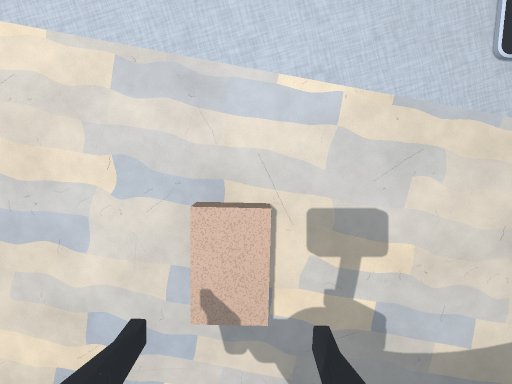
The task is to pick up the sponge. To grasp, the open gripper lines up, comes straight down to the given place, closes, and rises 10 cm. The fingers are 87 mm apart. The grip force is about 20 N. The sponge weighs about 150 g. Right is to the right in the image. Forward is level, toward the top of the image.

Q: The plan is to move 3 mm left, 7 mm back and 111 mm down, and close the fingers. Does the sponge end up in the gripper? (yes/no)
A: yes

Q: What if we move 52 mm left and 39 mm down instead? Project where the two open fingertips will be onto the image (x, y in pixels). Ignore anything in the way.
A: (86, 298) and (221, 303)

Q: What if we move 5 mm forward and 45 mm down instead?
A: (169, 286) and (300, 291)
